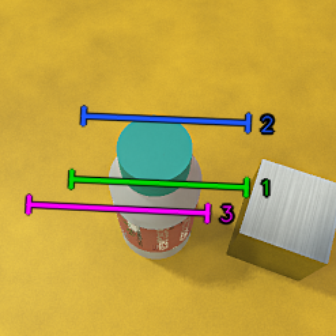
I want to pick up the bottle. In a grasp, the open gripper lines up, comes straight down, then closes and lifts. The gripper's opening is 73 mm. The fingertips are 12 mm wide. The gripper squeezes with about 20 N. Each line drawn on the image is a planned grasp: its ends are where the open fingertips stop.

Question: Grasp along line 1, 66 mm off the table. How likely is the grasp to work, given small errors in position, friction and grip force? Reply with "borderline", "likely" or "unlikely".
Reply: likely
